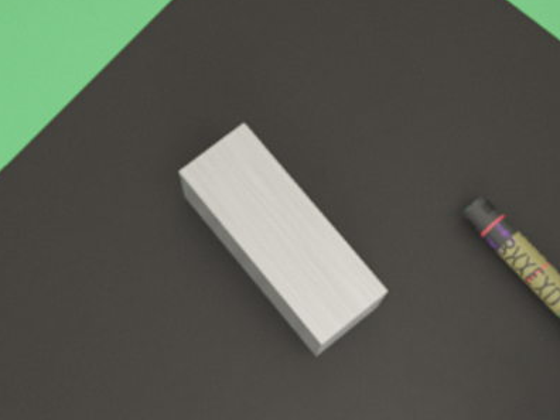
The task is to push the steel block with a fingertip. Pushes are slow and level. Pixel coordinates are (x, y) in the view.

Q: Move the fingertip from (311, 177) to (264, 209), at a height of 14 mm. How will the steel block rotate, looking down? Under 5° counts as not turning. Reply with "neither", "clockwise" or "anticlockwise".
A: anticlockwise
